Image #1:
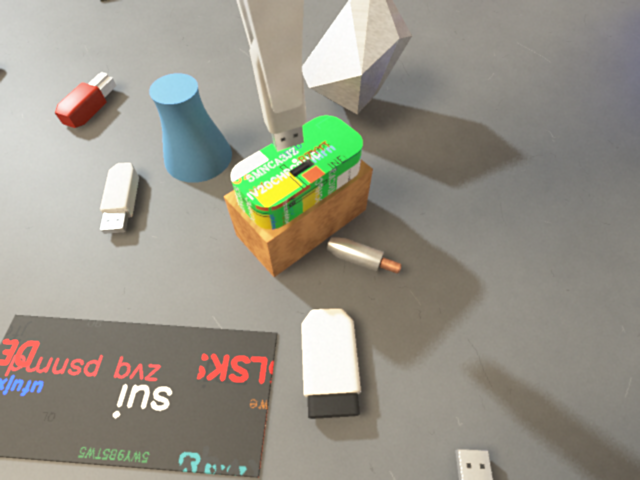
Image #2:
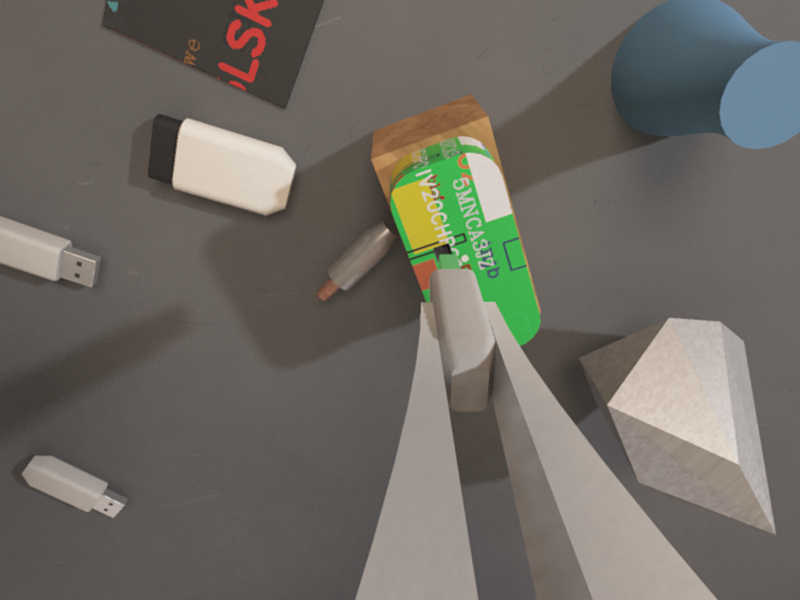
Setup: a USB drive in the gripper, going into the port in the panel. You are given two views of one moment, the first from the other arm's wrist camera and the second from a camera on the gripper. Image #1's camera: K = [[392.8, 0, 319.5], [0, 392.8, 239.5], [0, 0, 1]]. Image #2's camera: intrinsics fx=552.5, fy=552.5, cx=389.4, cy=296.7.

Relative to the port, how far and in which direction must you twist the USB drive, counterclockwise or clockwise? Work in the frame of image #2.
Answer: Twist it 19° counterclockwise.

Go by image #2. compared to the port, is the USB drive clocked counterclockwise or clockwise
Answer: clockwise

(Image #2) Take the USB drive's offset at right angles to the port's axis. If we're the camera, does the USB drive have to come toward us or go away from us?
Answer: away from us

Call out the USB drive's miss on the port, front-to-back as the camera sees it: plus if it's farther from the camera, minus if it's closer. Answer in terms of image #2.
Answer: -6.0 mm

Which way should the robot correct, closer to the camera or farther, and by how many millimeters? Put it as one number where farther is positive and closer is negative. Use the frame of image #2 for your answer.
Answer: +6.0 mm

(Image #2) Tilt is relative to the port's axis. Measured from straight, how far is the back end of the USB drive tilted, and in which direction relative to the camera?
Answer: 3°, toward the camera

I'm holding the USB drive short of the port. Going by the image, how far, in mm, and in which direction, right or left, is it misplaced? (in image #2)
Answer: 0.6 mm, left

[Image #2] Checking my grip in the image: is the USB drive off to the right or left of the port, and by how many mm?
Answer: Left, 0.6 mm
